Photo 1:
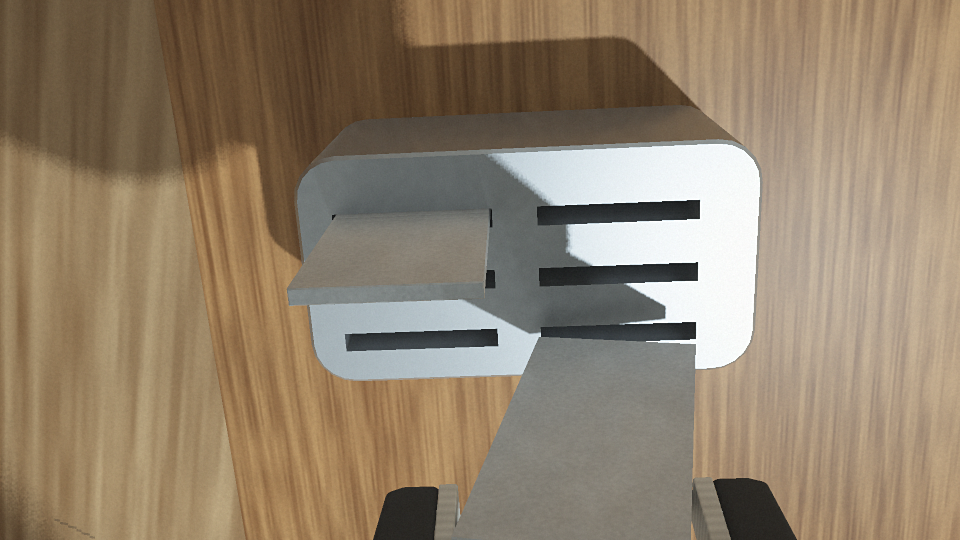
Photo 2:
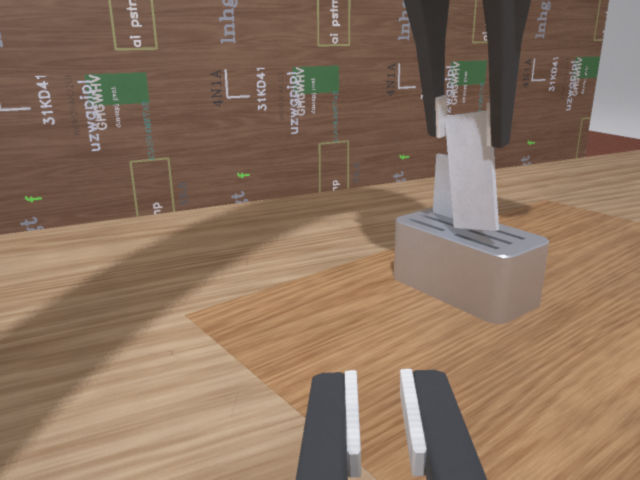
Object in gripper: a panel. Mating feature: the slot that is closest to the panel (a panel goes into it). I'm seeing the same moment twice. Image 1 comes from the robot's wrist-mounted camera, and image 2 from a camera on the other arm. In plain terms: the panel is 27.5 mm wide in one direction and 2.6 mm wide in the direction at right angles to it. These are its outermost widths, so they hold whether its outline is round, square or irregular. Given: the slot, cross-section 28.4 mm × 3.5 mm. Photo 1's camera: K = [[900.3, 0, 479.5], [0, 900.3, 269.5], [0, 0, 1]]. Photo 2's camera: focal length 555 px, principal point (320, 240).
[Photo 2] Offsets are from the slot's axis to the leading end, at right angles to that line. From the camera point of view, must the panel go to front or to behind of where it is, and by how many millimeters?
To front, 1 mm
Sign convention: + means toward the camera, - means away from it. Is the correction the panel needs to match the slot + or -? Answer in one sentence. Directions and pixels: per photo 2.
The correction is +.
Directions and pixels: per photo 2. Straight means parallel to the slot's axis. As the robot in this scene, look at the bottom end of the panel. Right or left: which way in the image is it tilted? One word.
right
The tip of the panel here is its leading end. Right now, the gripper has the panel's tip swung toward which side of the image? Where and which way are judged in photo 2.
Right
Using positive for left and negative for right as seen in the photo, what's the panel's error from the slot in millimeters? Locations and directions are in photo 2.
+1 mm
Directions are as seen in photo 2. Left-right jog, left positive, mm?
-1 mm
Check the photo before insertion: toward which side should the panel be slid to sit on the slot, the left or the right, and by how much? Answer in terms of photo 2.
The right, 1 mm
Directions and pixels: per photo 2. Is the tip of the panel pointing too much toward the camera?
Yes
